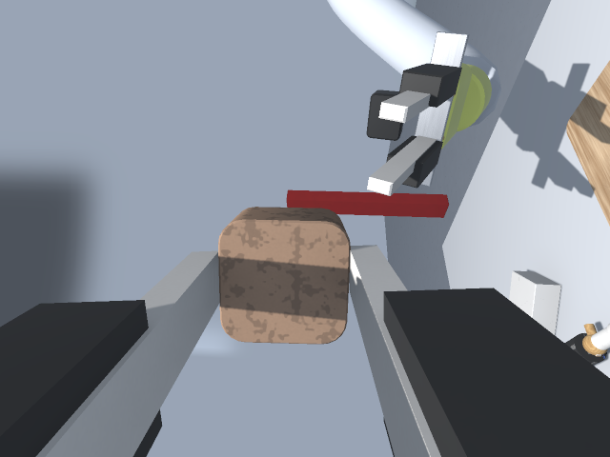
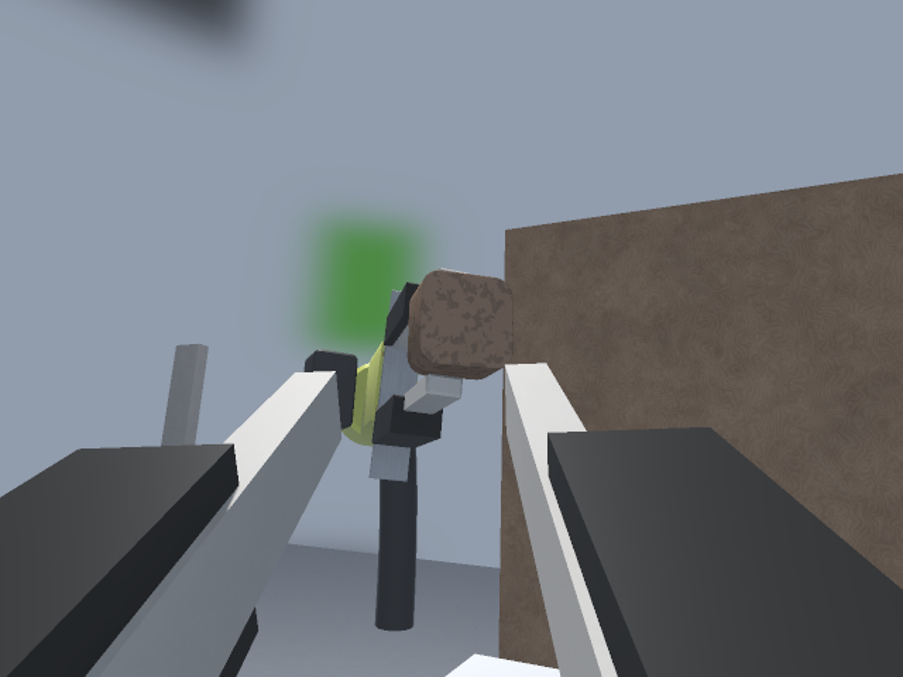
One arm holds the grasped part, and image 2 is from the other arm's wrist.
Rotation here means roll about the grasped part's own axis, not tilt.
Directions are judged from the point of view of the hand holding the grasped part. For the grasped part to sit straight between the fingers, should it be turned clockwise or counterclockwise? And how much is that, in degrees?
4° counterclockwise

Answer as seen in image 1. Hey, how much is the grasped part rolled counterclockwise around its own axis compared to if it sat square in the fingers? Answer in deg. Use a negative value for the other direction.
-4

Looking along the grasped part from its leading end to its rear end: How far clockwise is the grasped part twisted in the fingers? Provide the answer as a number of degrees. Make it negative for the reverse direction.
-4
